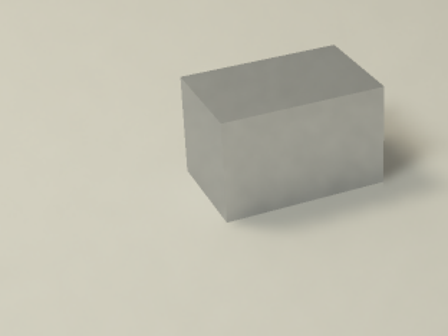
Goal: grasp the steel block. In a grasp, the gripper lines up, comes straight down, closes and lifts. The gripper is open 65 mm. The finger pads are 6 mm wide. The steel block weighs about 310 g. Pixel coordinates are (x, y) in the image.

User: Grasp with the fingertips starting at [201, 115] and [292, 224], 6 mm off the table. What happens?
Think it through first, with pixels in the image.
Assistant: Way in: clear.
The fingers overlap it by 22 mm from their tips.
Width at the pads: 29 mm
Once gripped, the pads press on it head-on.
Weight: about 310 g
Center of mass: [282, 129], 12 mm horizontally from the middle of where it's gripped
The pads can hold that.
Answer: It's held firmly, and lifts cleanly.
